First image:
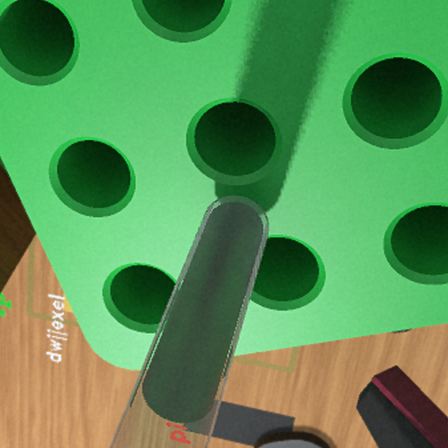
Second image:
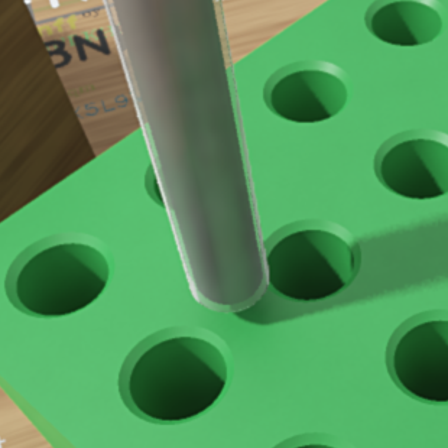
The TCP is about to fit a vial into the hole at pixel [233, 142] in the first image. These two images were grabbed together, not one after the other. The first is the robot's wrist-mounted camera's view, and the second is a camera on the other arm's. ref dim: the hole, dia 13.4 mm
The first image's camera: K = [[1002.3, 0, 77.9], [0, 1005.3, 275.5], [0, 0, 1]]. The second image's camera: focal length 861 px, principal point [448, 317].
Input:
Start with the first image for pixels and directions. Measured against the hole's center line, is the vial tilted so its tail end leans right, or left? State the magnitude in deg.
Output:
1° left
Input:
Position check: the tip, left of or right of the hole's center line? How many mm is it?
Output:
4.4 mm right
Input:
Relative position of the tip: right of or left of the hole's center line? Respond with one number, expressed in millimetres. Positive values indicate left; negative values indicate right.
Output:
-4.4
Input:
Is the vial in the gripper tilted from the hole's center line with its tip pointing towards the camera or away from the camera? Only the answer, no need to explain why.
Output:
Away
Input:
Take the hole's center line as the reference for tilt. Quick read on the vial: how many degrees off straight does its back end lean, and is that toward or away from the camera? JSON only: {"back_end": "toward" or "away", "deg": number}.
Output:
{"back_end": "toward", "deg": 3}
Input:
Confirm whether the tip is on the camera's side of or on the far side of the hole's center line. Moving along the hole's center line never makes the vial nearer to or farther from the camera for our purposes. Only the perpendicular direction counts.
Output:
Far side
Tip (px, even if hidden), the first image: [236, 222]
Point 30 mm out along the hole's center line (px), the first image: [201, 237]
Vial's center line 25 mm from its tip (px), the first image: [209, 300]
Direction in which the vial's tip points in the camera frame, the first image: [0.29, -0.50, 0.82]
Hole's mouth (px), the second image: [309, 259]
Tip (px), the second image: [230, 284]
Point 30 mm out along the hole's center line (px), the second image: [282, 111]
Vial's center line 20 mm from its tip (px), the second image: [207, 185]
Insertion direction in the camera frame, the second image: [-0.03, 0.54, 0.84]
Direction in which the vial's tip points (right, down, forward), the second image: [-0.06, 0.57, 0.82]
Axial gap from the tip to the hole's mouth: 4.2 mm
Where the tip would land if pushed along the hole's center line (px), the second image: [236, 300]
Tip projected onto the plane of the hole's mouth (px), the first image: [240, 210]
